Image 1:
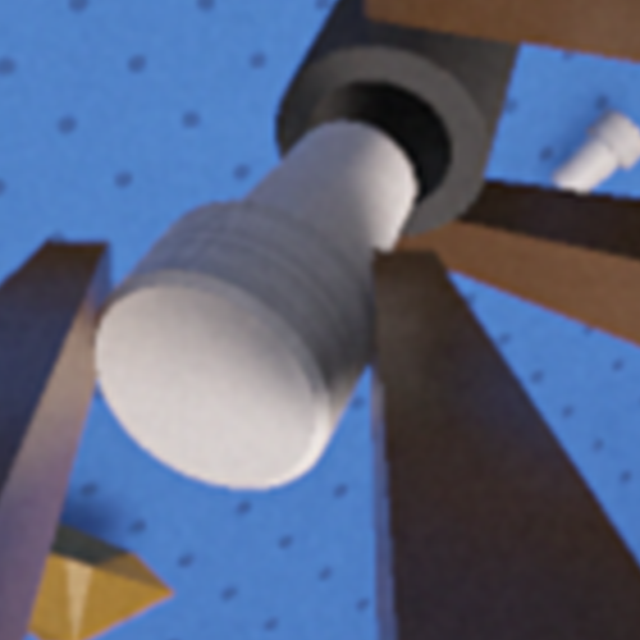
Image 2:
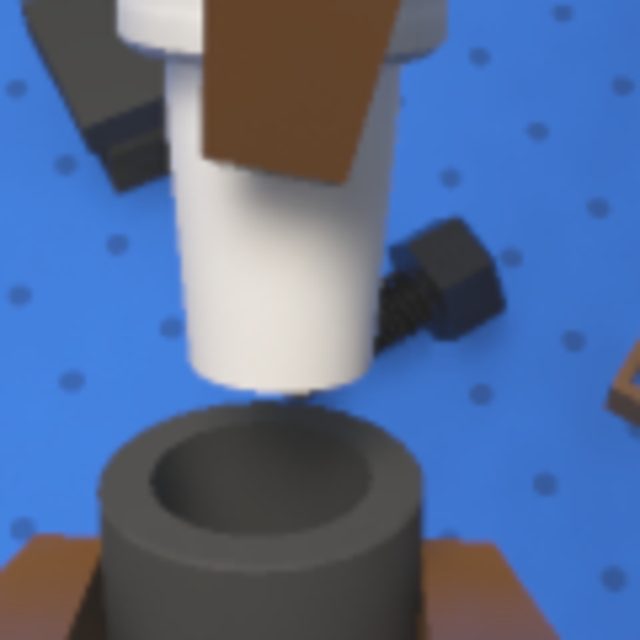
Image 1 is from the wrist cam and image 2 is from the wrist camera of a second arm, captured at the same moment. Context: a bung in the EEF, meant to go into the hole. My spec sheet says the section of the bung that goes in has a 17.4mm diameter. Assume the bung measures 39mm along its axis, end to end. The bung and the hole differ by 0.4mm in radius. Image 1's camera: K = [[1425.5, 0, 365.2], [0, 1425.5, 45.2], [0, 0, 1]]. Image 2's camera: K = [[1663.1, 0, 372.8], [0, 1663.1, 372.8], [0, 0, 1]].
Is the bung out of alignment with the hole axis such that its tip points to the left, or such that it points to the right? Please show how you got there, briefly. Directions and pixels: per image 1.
Tip at x=353, y=177
30 mm back along its center line: x=244, y=329
If it were straight, that would be at x=284, y=339
The difference has a component of 40.0 px to the left
At about 10.31 px/mm, that's 40.0 / 10.31 = 3.9 mm
Its rear end leans asin(3.9 / 30) = 7° that way, so its tip points to the right
Final answer: right
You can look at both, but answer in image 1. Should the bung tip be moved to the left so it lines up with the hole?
no
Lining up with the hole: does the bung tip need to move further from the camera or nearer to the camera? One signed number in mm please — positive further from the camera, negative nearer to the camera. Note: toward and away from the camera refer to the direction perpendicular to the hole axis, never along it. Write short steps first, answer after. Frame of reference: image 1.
Image 1: tip at x=353, y=177, hole at x=379, y=145
Image 2: tip at x=281, y=360, hole at x=261, y=476
Let g be the gap along the axis, d the offset away from image 1's camera, and s the offset to the right in image 1
s ≈ -1.3 mm
In image 1 it looks 4.5 mm out along the axis: 0.54 g + 0.84 d + 0.01 s = 4.5
In image 2 it looks 9.1 mm out along the axis: 0.86 g + 0.22 d - 0.47 s = 9.1
Solving: g = 10.2 mm, d = -1.2 mm
Final answer: 1.2
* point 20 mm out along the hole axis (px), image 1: x=341, y=237
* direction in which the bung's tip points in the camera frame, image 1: [0.35, -0.42, 0.84]
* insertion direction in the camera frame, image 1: [0.22, -0.44, 0.87]
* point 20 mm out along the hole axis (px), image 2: x=257, y=251
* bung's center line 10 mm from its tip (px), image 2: x=282, y=239
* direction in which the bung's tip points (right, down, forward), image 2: [-0.03, 0.94, 0.34]
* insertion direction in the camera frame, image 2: [-0.02, 0.89, 0.46]
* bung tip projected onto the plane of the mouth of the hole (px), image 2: x=282, y=471
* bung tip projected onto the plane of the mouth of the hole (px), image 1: x=372, y=133
